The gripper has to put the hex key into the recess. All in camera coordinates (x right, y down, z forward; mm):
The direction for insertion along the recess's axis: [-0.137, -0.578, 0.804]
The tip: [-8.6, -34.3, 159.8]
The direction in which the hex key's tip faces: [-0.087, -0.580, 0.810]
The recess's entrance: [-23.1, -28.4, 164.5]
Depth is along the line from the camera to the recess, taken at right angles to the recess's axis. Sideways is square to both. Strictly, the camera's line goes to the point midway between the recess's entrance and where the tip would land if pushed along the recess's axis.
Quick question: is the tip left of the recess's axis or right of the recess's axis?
Right

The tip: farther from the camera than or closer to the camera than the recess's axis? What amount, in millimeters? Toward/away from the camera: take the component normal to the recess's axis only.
6.5 mm closer

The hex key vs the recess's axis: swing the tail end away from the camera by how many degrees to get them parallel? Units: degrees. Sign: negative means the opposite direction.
0

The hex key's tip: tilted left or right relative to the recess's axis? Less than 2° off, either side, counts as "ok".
Right
